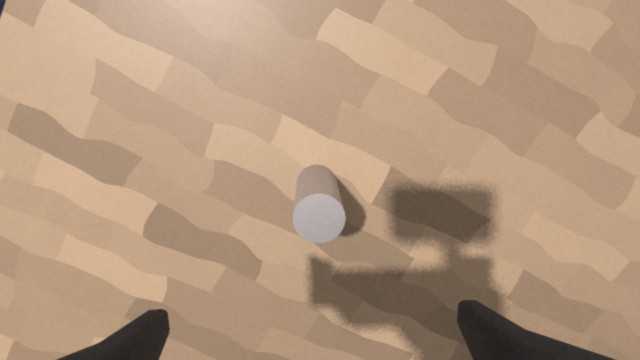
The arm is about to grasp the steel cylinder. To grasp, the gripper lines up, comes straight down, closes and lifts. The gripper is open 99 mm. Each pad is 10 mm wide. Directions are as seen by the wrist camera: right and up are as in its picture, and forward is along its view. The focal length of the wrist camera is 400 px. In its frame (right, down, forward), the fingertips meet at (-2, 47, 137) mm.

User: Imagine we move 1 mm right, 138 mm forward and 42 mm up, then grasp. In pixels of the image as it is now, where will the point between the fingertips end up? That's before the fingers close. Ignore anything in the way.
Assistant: (318, 186)

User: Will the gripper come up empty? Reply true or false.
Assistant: false

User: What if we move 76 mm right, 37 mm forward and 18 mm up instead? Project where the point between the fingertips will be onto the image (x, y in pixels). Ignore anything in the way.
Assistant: (491, 246)

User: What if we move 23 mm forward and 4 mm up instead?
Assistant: (315, 286)

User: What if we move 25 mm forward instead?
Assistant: (315, 296)

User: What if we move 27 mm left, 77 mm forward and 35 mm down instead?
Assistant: (265, 332)

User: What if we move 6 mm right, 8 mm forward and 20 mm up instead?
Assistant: (331, 255)

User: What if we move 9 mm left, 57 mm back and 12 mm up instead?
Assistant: (267, 352)
